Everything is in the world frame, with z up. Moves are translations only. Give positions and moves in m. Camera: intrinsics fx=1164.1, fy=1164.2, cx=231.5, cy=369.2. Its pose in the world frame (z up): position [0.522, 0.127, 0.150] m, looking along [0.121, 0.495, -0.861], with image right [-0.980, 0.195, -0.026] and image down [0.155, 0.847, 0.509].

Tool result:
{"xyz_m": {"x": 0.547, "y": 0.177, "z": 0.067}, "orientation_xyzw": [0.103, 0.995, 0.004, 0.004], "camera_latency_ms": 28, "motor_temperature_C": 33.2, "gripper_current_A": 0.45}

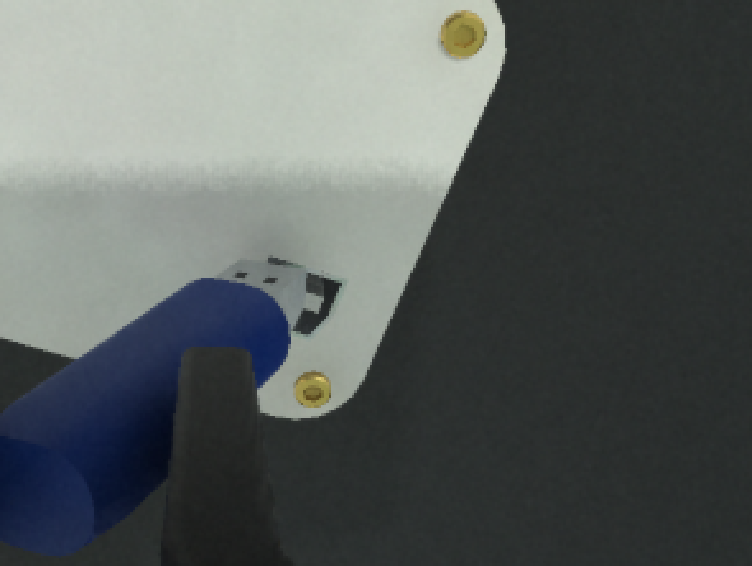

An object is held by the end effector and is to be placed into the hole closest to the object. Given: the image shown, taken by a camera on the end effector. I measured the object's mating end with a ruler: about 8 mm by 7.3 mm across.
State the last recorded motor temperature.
33.2 C
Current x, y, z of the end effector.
{"x": 0.547, "y": 0.177, "z": 0.067}
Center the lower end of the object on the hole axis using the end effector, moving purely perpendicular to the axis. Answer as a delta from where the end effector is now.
{"x": -0.002, "y": 0.003, "z": 0.000}
